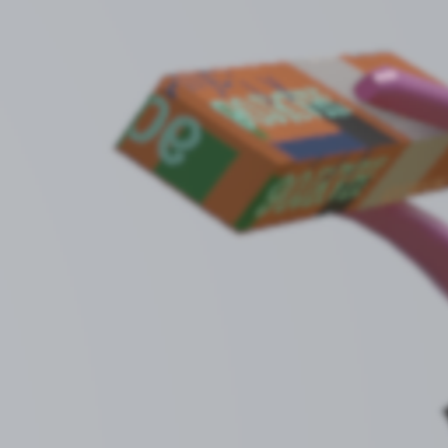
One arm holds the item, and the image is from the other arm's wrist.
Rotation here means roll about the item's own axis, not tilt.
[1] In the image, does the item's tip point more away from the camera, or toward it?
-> Toward
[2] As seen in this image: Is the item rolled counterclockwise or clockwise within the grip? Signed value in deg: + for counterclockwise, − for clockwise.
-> 14
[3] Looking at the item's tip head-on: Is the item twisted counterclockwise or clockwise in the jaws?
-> Counterclockwise
